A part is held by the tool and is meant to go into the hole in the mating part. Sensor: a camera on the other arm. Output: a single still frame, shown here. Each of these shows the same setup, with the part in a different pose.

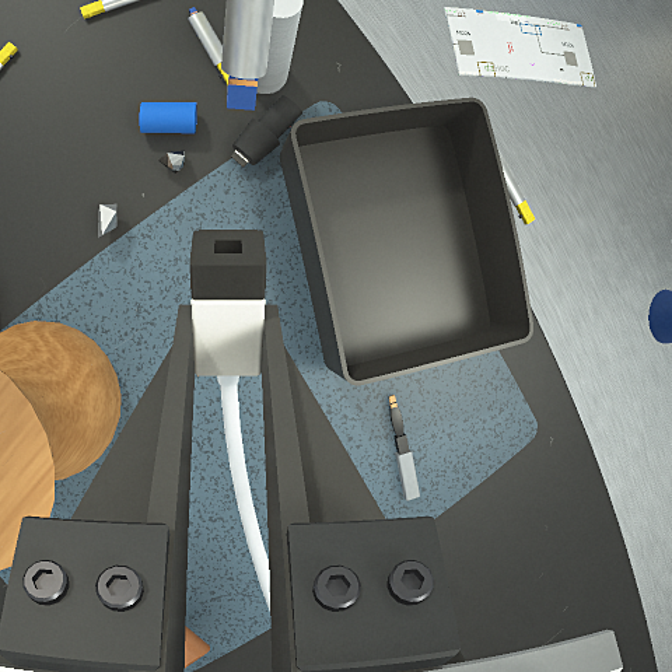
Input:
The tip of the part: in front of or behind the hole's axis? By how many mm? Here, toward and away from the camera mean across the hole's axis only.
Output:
0.5 mm in front

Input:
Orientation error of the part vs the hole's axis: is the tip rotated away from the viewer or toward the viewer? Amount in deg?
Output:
4.4 degrees away

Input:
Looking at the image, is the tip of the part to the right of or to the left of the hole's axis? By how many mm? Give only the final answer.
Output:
1.8 mm right

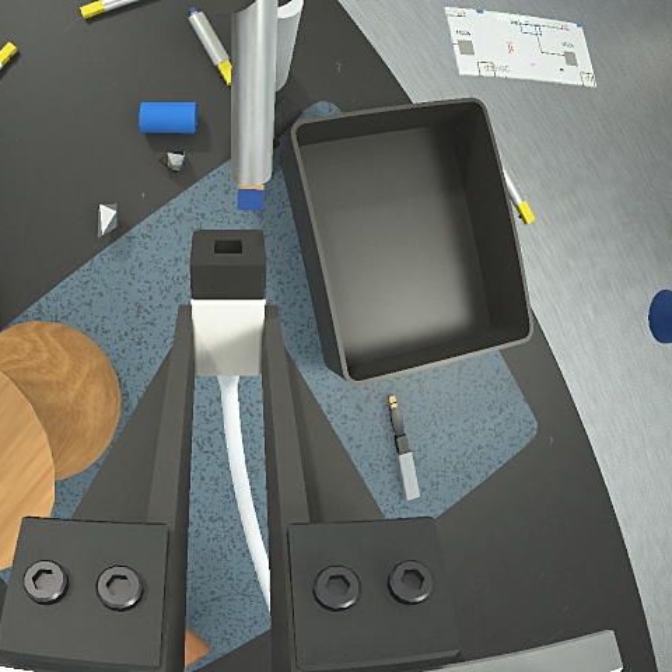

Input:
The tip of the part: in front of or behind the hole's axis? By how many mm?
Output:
0.6 mm behind

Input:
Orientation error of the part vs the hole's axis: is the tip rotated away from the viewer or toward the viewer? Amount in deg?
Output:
0.1 degrees toward

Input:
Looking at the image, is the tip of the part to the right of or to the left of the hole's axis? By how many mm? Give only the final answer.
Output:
3.5 mm right
